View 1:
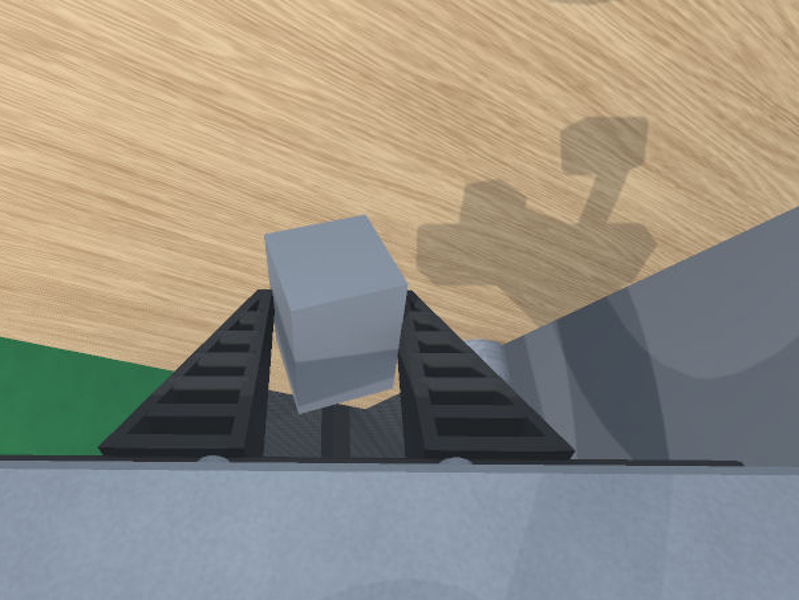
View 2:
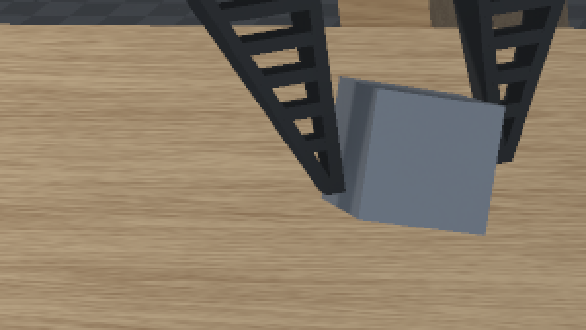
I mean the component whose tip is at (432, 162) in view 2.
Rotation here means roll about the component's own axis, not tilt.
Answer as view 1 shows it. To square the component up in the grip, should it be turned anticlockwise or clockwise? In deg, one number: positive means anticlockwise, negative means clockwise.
-17.8

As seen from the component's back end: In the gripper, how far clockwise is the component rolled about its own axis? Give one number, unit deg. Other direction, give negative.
-17.8

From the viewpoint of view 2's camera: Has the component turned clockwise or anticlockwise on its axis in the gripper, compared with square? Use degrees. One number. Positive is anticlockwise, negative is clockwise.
-17.8

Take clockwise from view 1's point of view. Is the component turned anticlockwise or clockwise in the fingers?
Anticlockwise
